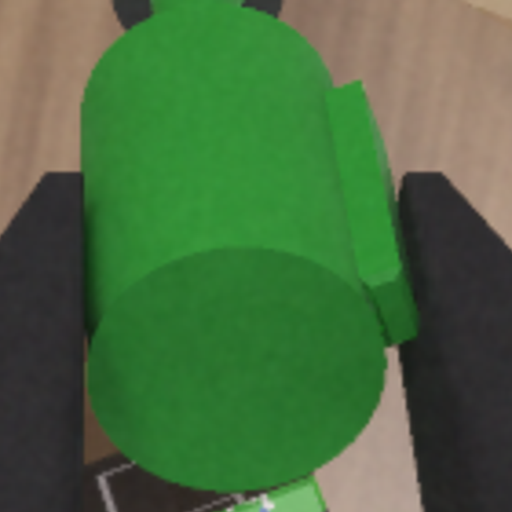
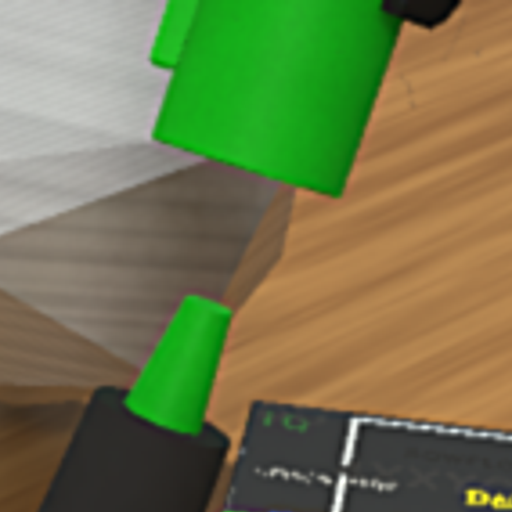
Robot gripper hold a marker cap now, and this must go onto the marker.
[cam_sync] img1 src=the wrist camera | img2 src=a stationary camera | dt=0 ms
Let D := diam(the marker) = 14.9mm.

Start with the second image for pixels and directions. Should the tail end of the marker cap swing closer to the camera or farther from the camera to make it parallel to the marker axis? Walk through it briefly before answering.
If it were straight, the marker cap would be seen about 82° from end-on
It's seen about 89° from end-on
Its tail end leans 89 - 82 = 7° farther from the camera, so its leading end points closer to the camera
=> Closer
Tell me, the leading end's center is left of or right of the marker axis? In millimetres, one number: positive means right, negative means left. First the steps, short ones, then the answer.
Leading end at [245, 169], marker at [209, 304]
Gap along the axis ≈ 12.1 mm
Pushed straight on, it lands at [192, 296]
Its miss has a component of 19.6 px left
Scale that way ≈ 11.13 px/mm
Offset = 19.6 / 11.13 = 1.8 mm
=> -1.8
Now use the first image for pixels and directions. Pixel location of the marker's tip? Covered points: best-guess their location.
[189, 44]
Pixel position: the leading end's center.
[208, 116]
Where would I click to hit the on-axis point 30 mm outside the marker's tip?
[165, 233]
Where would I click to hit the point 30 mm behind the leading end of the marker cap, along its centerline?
[236, 370]
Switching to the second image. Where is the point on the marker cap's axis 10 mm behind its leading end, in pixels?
[283, 58]
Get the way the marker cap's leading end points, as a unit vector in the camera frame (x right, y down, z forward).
[-0.29, 0.92, 0.26]
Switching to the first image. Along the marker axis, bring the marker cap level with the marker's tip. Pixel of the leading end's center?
[216, 46]
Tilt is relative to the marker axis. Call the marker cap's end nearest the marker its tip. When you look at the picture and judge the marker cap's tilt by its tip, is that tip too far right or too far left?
The tip is too far left.
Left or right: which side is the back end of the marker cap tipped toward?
Right
